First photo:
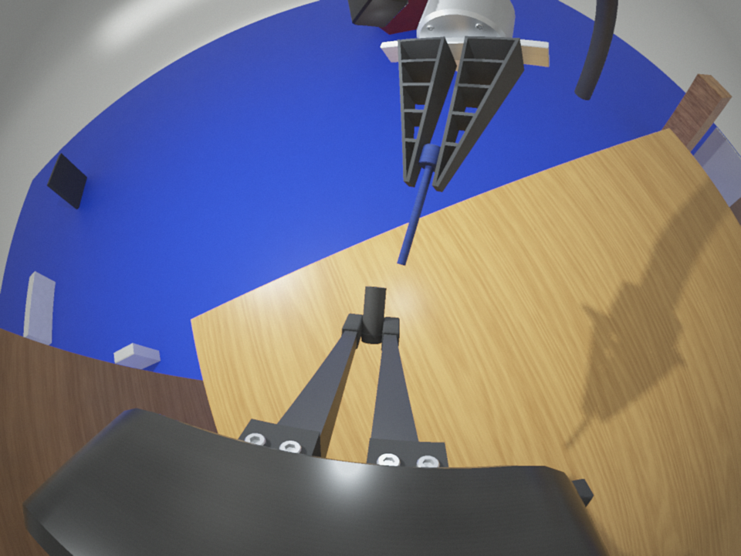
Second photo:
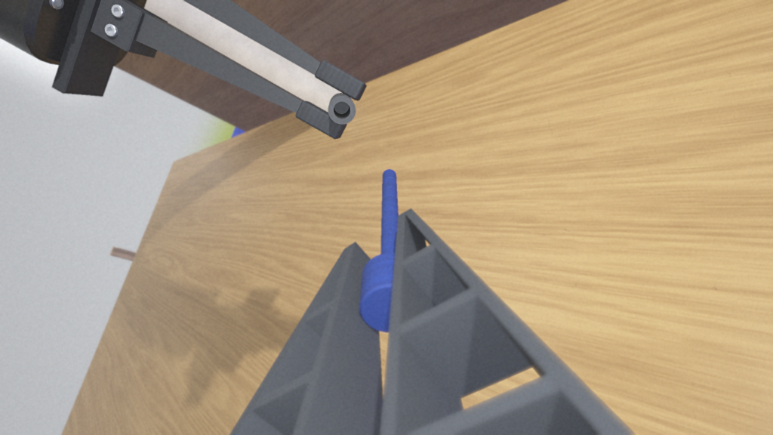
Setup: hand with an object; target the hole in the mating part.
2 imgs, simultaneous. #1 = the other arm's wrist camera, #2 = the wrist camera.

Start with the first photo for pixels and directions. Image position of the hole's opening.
(375, 287)
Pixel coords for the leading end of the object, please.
(401, 264)
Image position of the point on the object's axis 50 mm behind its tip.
(425, 182)
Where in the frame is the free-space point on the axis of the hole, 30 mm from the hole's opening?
(380, 224)
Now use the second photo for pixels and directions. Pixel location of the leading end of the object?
(389, 175)
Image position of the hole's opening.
(342, 110)
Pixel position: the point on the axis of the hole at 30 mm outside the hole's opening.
(343, 118)
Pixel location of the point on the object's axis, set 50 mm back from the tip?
(390, 252)
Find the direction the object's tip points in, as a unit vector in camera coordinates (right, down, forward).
[0.00, -0.49, 0.87]
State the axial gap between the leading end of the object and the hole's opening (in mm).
12.4 mm
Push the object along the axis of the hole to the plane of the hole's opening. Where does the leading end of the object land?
(385, 168)
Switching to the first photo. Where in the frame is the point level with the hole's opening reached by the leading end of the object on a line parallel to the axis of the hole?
(399, 286)
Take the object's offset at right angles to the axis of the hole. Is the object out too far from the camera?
Yes
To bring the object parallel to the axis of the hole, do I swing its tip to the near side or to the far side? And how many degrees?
Near side, 0.5°
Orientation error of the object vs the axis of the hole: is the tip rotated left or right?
Left
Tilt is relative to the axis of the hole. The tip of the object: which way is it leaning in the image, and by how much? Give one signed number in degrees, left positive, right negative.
12.4°
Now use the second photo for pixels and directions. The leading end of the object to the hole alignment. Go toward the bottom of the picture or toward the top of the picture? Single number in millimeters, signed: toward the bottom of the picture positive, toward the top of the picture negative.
-22.5
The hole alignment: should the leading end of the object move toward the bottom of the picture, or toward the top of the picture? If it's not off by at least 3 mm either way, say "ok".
Up
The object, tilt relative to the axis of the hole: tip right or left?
Right
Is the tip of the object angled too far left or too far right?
Too far right
